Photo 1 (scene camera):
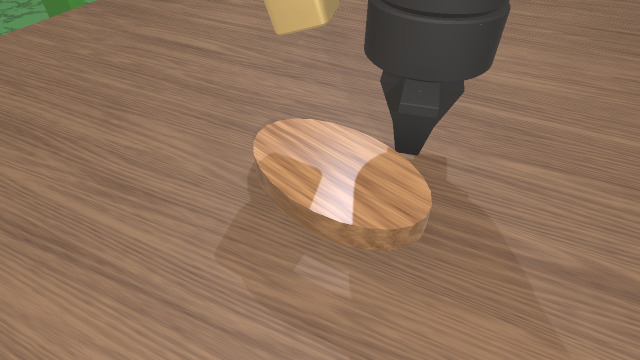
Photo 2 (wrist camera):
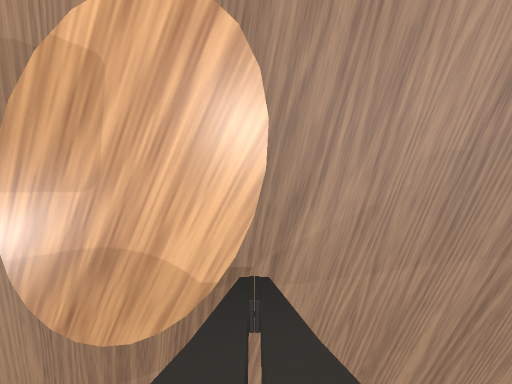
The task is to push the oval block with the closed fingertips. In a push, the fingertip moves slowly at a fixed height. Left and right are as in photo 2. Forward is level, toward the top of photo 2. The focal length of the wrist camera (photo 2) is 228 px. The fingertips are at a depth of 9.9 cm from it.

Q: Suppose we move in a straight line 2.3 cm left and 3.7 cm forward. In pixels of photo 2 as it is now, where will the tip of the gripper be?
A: [194, 211]

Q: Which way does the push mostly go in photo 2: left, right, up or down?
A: up

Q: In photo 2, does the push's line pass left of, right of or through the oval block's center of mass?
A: Right of it

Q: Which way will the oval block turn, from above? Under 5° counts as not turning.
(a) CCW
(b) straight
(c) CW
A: a
